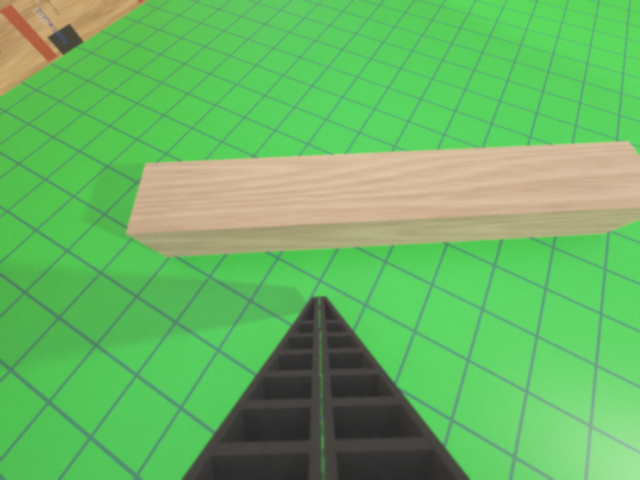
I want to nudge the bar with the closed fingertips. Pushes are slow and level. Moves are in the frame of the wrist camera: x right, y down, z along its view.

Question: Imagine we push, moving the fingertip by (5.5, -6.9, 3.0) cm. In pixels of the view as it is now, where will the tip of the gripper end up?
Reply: (411, 178)

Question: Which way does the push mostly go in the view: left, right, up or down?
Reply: up

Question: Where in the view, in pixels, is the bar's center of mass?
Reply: (390, 200)

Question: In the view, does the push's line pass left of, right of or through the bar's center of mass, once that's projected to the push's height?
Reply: Through it

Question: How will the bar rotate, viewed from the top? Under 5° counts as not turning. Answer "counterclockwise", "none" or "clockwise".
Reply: none
